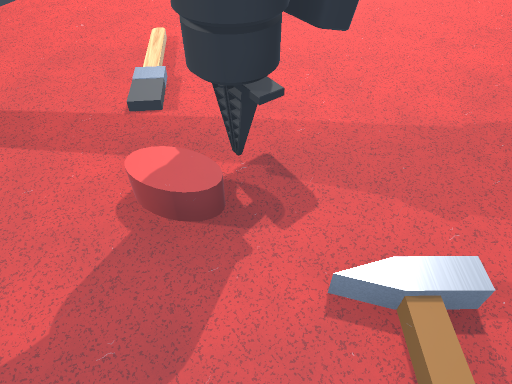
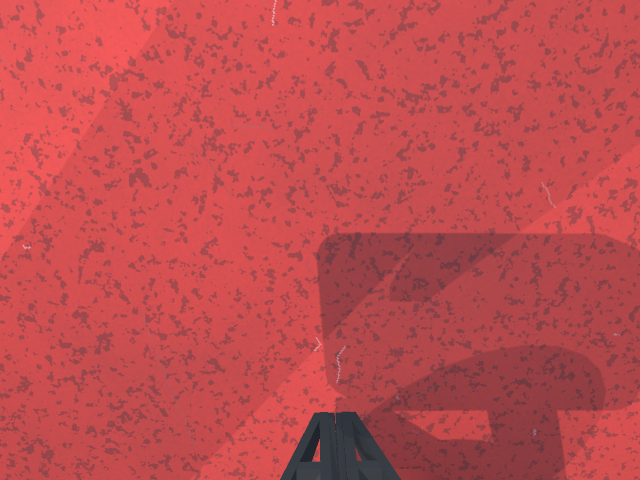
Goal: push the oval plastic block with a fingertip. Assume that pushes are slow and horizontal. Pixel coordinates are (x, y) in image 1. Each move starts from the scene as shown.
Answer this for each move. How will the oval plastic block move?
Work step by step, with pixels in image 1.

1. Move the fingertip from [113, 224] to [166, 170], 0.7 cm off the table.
Center of mass: [176, 183]
Looking along the push, its line passes 2.3 cm left of the center of mass.
Pushing on the left turns it clockwise.
Answer: It slides, and turns clockwise by about 45° (seen from above).

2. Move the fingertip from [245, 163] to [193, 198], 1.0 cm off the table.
Center of mass: [176, 183]
Looking along the push, its line passes 1.8 cm left of the center of mass.
Pushing on the left turns it clockwise.
Answer: It slides, and turns clockwise by about 25° (seen from above).
